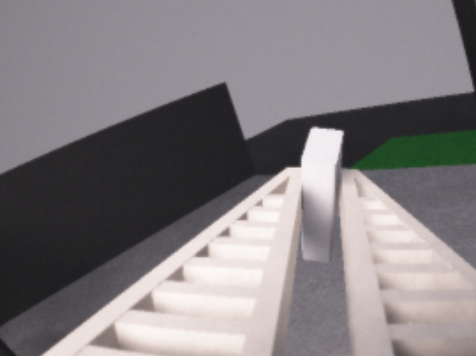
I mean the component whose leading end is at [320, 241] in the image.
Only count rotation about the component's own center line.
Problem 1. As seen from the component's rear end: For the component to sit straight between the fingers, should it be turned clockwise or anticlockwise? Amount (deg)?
Anticlockwise, 8°
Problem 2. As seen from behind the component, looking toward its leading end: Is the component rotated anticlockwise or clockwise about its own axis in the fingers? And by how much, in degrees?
Clockwise, 8°
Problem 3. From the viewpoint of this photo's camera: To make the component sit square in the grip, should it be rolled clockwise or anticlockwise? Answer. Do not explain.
Anticlockwise
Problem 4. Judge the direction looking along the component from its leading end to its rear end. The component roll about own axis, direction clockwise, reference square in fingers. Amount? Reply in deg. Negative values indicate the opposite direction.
-8
